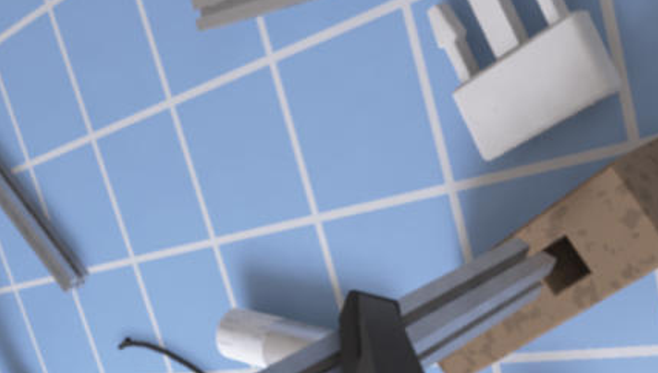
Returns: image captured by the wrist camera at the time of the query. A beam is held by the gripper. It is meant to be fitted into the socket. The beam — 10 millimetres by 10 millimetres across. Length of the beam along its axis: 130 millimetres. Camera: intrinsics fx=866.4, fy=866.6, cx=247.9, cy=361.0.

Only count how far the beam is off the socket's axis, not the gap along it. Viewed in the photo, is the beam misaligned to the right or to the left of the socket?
Left
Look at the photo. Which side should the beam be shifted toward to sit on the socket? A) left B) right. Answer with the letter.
B
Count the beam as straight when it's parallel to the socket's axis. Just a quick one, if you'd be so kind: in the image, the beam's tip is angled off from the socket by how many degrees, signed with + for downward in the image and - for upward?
+2°
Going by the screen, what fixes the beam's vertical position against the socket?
Bring it lower
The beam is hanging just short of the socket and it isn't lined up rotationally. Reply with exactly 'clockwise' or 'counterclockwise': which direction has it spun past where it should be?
counterclockwise
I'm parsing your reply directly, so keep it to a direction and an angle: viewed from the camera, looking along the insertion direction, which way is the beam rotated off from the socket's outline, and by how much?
counterclockwise 28°
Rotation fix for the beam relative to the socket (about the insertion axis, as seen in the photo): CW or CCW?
CW
